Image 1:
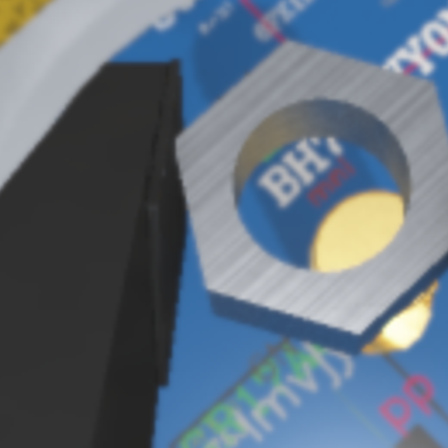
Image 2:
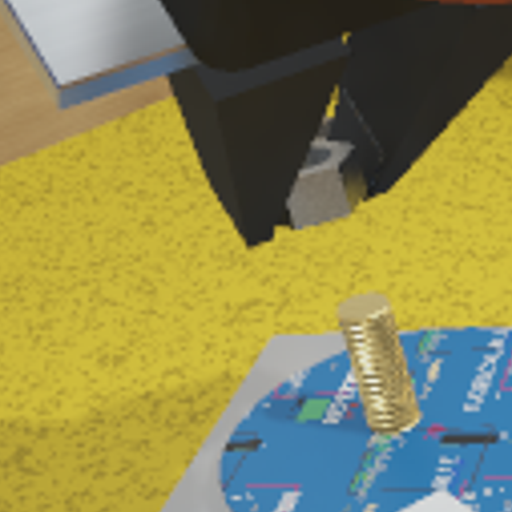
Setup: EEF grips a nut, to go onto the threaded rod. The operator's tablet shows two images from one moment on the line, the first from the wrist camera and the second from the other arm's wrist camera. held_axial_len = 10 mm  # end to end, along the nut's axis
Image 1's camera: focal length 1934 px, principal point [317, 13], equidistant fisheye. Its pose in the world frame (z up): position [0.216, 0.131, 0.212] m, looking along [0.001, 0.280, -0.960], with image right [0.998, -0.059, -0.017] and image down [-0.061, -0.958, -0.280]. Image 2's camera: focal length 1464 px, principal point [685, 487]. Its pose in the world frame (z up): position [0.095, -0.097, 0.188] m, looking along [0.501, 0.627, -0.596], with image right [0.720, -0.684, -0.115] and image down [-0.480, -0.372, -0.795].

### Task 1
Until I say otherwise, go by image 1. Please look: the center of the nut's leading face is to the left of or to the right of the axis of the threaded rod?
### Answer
left

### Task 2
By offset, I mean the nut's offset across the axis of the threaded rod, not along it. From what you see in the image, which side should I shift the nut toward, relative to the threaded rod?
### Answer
The right

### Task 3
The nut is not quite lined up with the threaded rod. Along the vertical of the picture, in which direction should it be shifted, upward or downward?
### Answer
Upward

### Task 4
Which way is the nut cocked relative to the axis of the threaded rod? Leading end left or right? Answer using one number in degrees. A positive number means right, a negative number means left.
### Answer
-1

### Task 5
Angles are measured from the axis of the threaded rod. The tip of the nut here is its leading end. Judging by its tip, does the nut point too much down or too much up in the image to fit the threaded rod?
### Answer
down

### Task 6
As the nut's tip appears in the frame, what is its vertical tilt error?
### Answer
Tip tilted down
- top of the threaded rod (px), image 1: [377, 254]
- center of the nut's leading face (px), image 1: [320, 217]
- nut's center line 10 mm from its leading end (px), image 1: [321, 184]
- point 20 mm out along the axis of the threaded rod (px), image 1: [381, 213]
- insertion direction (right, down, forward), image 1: [0.02, 0.28, 0.96]
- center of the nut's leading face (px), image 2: [314, 208]
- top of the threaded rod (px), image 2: [362, 305]
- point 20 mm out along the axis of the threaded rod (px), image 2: [338, 220]
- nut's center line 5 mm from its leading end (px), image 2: [307, 184]
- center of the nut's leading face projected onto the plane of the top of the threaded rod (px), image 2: [346, 316]
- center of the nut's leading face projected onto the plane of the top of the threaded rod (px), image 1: [324, 267]

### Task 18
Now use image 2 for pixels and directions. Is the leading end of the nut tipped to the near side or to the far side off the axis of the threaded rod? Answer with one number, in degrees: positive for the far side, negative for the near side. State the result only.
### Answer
-4

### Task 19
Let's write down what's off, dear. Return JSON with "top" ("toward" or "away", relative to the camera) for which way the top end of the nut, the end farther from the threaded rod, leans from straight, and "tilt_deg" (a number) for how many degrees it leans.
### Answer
{"top": "away", "tilt_deg": 4}
